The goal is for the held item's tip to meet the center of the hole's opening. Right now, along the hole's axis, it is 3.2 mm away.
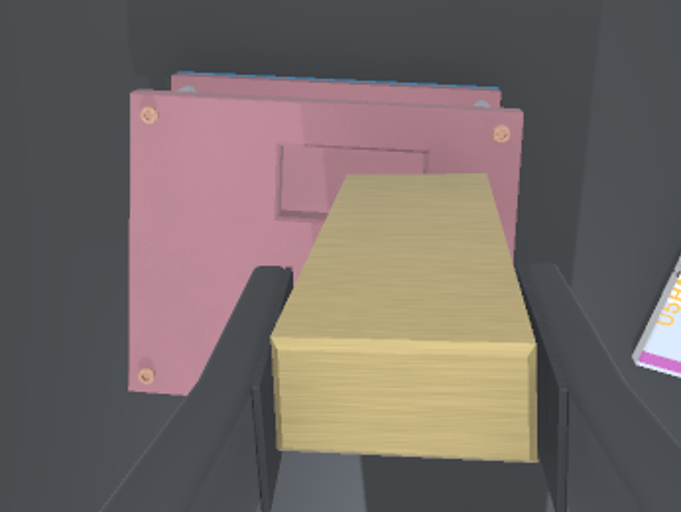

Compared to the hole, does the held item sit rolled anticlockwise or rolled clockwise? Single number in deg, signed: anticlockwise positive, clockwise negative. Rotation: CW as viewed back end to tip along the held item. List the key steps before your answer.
Across its tip, its midline runs from (353,204) to (482,204)
Matched to the hole, that would run from (353,199) to (481,209)
So it's rolled about 5° anticlockwise
=> +5
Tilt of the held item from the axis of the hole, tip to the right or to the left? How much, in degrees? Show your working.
Tip at (416,204)
50 mm back along its center line: (410,282)
If it were straight, that would be at (428,284)
The difference has a component of 17.3 px to the left
At about 5.41 px/mm, that's 17.3 / 5.41 = 3.2 mm
Its back end leans asin(3.2 / 50) = 4° that way, so its tip points to the right
=> Right, 4 degrees
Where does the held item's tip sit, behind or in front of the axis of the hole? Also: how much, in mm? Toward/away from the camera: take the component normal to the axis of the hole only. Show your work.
Tip at (416,204), hole at (350,186)
Gap along the axis ≈ 3.2 mm
Pushed straight in, it lands at (416,200)
Its miss has a component of 12.6 px away from the viewer
Scale that way ≈ 3.75 px/mm
Offset = 12.6 / 3.75 = 3.4 mm
=> Behind, 3.4 mm
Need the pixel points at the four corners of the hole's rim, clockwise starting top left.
(279,145), (426,154), (422,226), (277,217)
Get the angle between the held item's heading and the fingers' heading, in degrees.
7 degrees
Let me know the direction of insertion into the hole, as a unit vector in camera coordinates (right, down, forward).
[0.08, -0.12, 0.99]
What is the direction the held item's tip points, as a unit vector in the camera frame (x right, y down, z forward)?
[0.14, -0.11, 0.98]
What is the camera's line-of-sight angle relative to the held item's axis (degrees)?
17 degrees
